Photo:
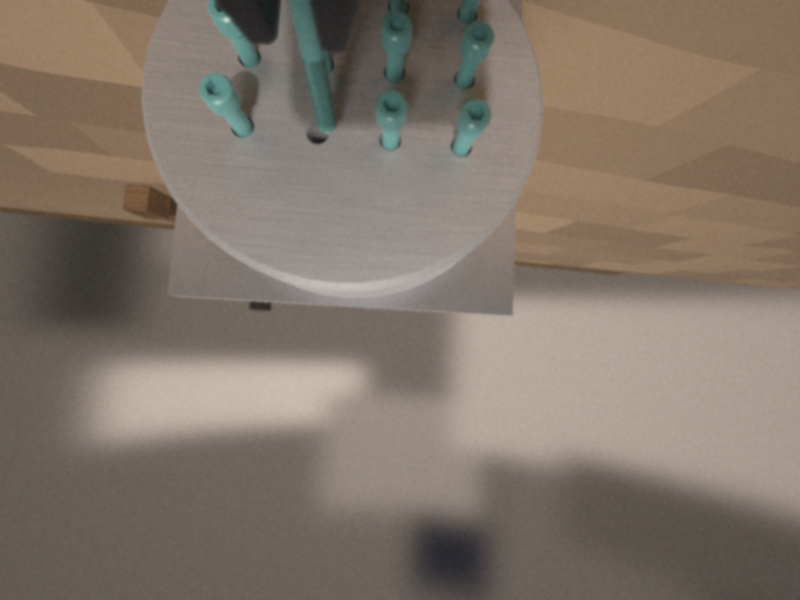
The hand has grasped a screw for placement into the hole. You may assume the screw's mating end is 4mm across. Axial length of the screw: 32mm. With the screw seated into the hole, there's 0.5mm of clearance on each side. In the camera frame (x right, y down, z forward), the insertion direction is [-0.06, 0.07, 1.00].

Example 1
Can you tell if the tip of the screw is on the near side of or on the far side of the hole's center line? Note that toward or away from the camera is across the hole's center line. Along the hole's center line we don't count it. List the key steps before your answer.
Tip at (327, 125), hole at (317, 133)
Gap along the axis ≈ 3.2 mm
Pushed straight in, it lands at (329, 134)
Its miss has a component of 3.7 px to the near side
Scale that way ≈ 4.31 px/mm
Offset = 3.7 / 4.31 = 0.9 mm
Answer: Near side
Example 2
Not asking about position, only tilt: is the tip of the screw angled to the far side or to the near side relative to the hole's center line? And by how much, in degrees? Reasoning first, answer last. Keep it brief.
If it were straight, the screw would be seen about 32° from end-on
It's seen about 41° from end-on
Its back end leans 41 - 32 = 9° to the far side, so its tip points to the near side
Answer: Near side, 9°
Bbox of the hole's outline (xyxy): [306, 122, 328, 144]
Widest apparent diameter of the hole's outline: 23 px
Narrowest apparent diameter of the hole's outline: 21 px
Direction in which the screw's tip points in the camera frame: [-0.08, 0.23, 0.97]
